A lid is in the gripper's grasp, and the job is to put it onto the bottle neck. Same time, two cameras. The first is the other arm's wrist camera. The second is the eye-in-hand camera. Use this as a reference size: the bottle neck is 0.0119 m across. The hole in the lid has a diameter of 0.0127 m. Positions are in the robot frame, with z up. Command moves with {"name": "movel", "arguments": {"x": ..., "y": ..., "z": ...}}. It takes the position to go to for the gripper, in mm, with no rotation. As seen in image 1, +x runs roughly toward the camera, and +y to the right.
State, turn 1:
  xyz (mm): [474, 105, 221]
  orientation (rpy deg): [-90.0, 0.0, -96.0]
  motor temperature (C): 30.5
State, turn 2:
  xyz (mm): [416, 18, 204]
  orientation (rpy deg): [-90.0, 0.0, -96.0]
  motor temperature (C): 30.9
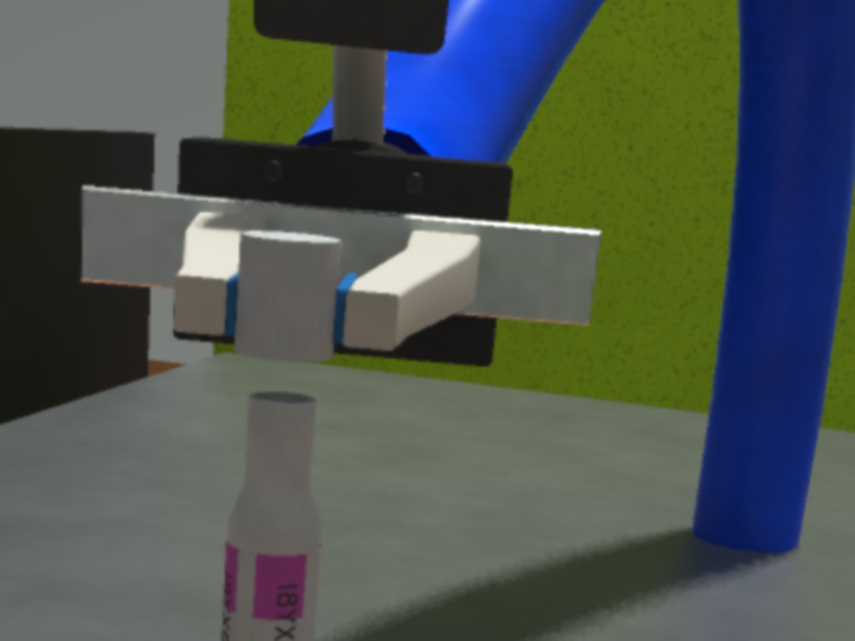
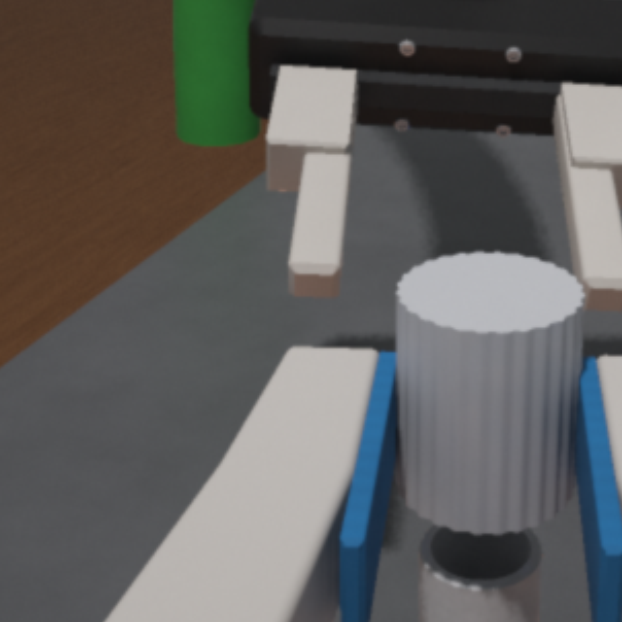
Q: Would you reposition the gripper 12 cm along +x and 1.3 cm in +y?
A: {"name": "movel", "arguments": {"x": 536, "y": 31, "z": 204}}
